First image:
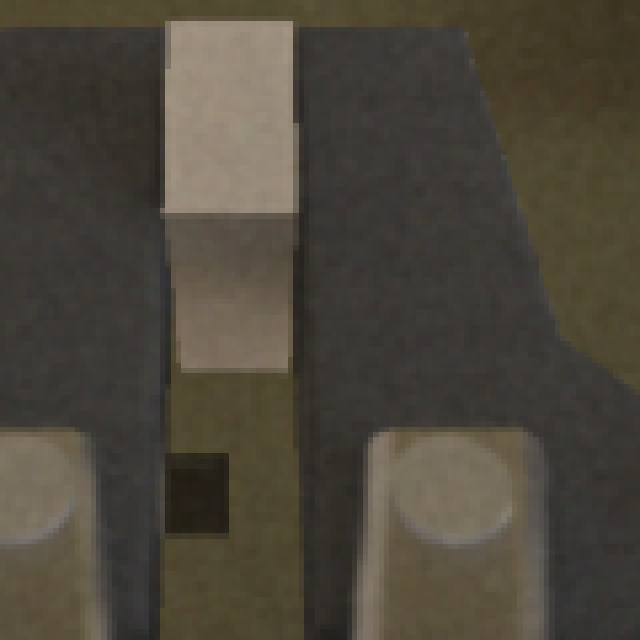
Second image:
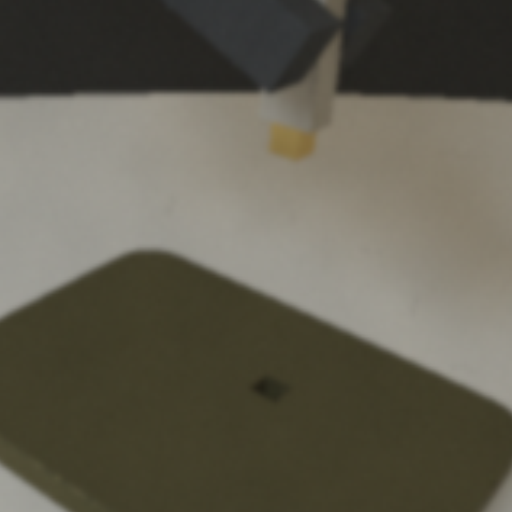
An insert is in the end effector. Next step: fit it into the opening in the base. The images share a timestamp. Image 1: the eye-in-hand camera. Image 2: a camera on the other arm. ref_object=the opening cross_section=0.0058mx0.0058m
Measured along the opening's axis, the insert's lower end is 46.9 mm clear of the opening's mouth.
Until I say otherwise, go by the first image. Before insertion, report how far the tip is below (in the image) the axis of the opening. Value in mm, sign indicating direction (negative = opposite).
0.1

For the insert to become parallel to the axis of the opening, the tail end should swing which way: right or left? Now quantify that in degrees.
0°
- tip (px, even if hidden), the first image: (235, 314)
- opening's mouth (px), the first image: (190, 494)
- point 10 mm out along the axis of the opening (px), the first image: (188, 463)
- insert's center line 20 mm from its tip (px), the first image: (232, 197)
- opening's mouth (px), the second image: (271, 388)
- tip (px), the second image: (291, 152)
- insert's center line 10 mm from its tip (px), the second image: (298, 90)
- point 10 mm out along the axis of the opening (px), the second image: (277, 343)
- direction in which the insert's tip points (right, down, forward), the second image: [-0.02, 0.83, 0.55]
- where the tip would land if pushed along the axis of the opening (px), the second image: (260, 396)
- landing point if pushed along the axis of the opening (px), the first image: (236, 495)
